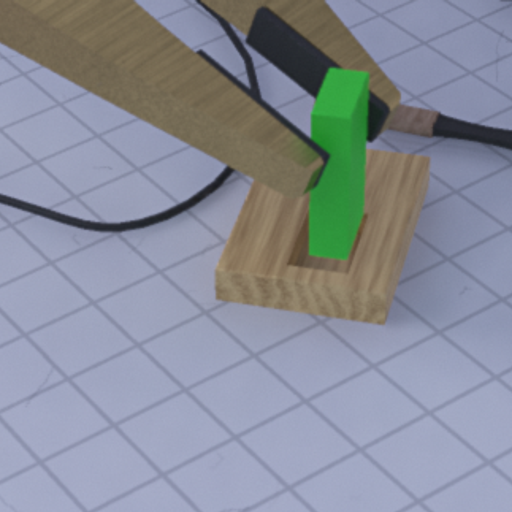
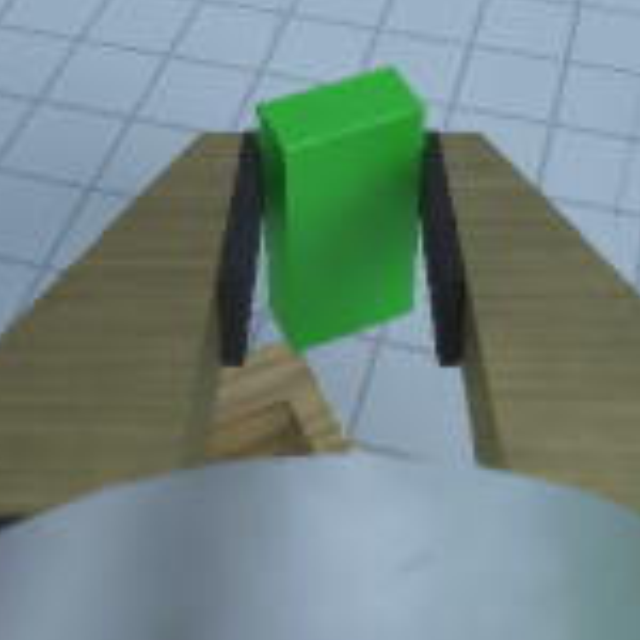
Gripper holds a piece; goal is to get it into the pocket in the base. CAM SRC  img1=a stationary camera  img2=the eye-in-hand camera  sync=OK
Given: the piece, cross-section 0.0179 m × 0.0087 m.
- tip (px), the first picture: (336, 234)
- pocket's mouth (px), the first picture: (328, 239)
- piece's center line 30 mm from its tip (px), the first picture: (339, 124)
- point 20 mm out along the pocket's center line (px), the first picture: (330, 171)
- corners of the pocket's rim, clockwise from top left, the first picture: (309, 205), (369, 213), (348, 274), (286, 265)
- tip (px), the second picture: (341, 311)
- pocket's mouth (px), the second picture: (228, 467)
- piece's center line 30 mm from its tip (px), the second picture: (341, 155)
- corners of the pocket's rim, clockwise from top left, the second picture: (129, 454), (288, 396), (328, 479), (162, 544)
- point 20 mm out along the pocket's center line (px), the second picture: (218, 381)
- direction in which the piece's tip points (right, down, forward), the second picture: [0.00, 0.73, 0.68]
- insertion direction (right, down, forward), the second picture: [0.00, 0.73, 0.68]
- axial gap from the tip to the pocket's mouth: 0.0174 m
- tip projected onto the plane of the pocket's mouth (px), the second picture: (341, 386)
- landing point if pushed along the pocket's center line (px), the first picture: (335, 293)
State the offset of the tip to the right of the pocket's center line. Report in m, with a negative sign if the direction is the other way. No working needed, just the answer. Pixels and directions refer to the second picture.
0.0167
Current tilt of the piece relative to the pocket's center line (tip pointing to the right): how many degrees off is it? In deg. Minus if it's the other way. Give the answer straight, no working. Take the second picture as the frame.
0.1
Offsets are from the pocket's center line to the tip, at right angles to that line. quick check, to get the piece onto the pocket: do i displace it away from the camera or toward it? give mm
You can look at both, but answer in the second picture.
toward the camera, 12.4 mm
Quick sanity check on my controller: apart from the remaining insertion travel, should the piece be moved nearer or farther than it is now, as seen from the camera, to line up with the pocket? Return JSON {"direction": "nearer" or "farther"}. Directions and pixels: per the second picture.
{"direction": "nearer"}
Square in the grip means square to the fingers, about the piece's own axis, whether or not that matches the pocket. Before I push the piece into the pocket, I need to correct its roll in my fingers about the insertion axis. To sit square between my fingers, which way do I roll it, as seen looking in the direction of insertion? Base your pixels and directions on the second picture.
Clockwise
